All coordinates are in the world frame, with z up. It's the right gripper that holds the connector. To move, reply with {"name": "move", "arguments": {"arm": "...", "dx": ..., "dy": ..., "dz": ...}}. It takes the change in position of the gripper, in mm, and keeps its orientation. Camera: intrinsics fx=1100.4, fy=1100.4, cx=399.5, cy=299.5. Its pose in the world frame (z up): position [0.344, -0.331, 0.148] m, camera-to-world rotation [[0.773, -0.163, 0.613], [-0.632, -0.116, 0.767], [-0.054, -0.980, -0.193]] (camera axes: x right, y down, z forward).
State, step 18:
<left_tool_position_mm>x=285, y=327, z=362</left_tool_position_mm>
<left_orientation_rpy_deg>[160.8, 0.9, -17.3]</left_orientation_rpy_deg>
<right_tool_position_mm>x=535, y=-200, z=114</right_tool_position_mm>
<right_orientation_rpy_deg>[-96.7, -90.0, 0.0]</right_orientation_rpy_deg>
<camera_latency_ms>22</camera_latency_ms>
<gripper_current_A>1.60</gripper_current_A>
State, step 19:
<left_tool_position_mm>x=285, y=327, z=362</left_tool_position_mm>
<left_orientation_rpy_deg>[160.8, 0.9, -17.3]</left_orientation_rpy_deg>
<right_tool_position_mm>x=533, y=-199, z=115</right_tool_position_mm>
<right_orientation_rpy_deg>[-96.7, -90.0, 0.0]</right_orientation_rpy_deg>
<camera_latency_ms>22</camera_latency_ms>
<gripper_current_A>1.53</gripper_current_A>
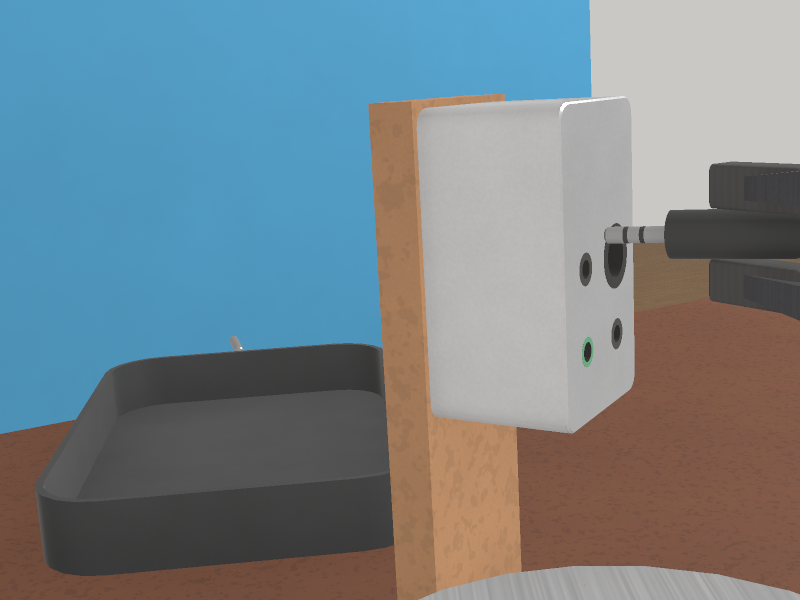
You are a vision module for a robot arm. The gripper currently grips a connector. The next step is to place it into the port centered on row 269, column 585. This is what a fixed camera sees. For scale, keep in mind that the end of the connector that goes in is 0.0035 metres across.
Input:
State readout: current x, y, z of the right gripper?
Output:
x=533, y=-199, z=115
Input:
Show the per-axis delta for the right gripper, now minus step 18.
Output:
x=-2, y=1, z=1
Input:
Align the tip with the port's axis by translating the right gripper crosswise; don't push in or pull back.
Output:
{"name": "move", "arguments": {"arm": "right", "dx": 3, "dy": 1, "dz": -8}}
